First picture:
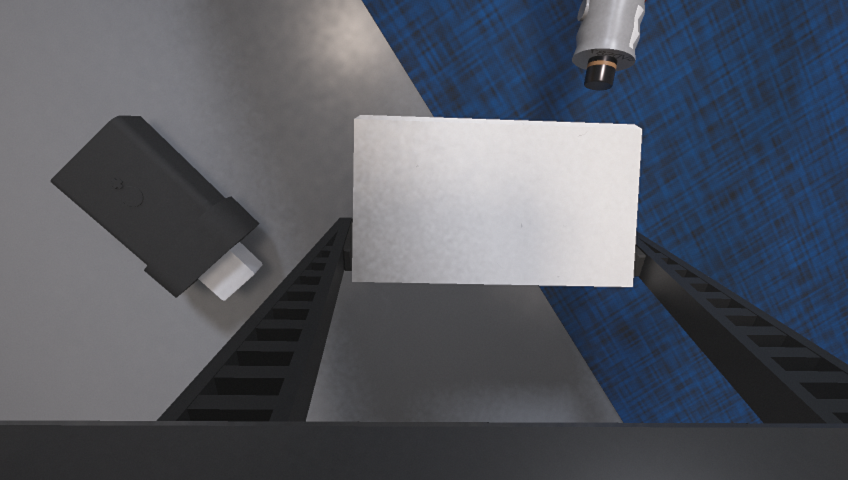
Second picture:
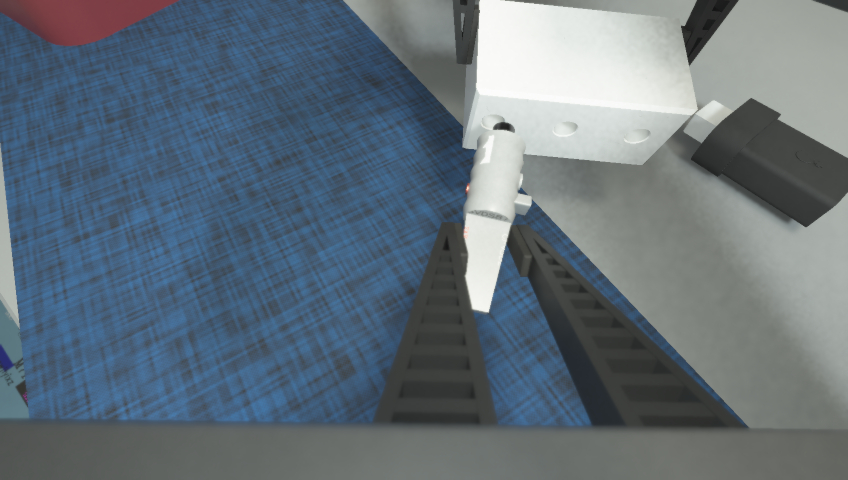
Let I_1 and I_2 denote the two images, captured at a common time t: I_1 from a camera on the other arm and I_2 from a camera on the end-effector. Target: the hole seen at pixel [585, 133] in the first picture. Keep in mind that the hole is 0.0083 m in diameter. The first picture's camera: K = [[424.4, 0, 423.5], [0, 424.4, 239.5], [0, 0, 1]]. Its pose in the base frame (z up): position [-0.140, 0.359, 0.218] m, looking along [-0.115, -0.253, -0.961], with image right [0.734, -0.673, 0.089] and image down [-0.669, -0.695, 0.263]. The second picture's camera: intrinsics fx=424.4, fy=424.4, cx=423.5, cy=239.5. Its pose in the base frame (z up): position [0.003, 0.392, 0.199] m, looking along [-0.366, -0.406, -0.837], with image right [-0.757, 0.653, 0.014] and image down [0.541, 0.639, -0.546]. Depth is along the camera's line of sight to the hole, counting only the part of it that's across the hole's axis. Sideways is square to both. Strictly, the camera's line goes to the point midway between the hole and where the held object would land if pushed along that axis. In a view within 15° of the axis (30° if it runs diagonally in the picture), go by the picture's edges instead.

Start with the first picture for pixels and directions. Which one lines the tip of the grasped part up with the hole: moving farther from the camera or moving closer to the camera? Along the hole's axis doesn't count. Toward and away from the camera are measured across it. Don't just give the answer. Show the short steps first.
The first picture: tip at (597, 86), hole at (585, 133)
The second picture: tip at (503, 128), hole at (492, 122)
Let g be the gap along the axis, d the offset away from the first picture's camera, and s the offset to the right in the first picture
s ≈ 2.7 mm
In the first picture it looks 12.4 mm out along the axis: 0.98 g - 0.18 d = 12.4
In the second picture it looks 2.2 mm out along the axis: 0.79 g + 0.5 d - 0.34 s = 2.2
Solving: g = 10.7 mm, d = -10.7 mm
So: Farther
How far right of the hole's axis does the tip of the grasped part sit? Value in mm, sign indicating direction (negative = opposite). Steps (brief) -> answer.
Tip at (597, 86), hole at (585, 133)
Gap along the axis ≈ 10.7 mm
Pushed straight in, it lands at (595, 125)
Its miss has a component of 10.0 px right
Scale that way ≈ 3.73 px/mm
Offset = 10.0 / 3.73 = 2.7 mm
So: 2.7
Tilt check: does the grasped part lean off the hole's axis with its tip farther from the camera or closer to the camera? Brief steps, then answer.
Tip at (597, 86)
20 mm back along its center line: (612, 11)
If it were straight, that would be at (601, 10)
The difference has a component of 1.9 px farther from the camera
At about 1.67 px/mm, that's 1.9 / 1.67 = 1.1 mm
Its back end leans asin(1.1 / 20) = 3° that way, so its tip points closer to the camera
So: Closer
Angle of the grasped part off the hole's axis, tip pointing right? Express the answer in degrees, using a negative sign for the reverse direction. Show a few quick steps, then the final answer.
Tip at (597, 86)
20 mm back along its center line: (612, 11)
If it were straight, that would be at (601, 10)
The difference has a component of 10.6 px right
At about 4.05 px/mm, that's 10.6 / 4.05 = 2.6 mm
Its back end leans asin(2.6 / 20) = 7° that way, so its tip points left
So: -7
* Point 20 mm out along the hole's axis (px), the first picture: (588, 64)
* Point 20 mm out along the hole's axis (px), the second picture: (492, 168)
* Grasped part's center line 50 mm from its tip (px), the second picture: (479, 266)
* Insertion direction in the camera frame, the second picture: [0.08, -0.93, 0.37]
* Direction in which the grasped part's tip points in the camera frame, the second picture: [0.22, -0.90, 0.37]
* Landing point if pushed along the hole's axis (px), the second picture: (504, 103)
